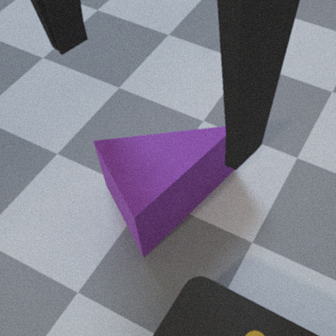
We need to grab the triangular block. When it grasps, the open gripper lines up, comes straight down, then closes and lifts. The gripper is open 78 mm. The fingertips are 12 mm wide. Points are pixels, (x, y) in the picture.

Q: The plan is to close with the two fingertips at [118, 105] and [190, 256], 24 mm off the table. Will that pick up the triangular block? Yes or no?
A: Yes
